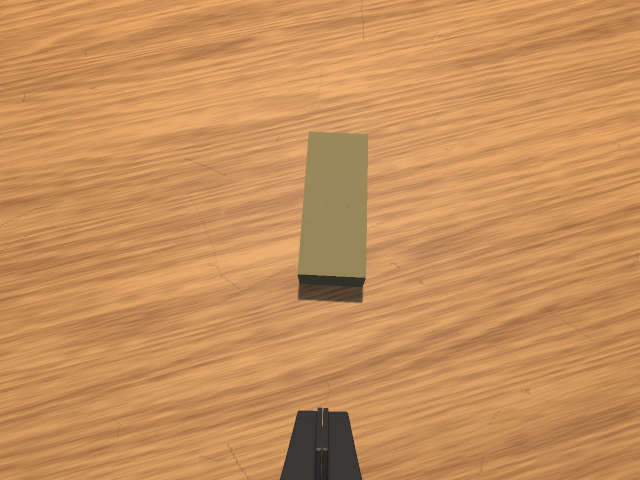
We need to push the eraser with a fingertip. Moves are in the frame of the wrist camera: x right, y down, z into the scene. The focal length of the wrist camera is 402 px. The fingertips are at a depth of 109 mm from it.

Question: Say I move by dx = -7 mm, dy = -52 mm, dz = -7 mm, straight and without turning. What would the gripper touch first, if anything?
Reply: Nothing

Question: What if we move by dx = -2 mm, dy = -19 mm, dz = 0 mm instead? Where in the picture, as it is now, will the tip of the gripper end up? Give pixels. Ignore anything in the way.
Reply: (315, 357)

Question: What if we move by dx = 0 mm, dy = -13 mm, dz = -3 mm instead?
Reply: (322, 381)
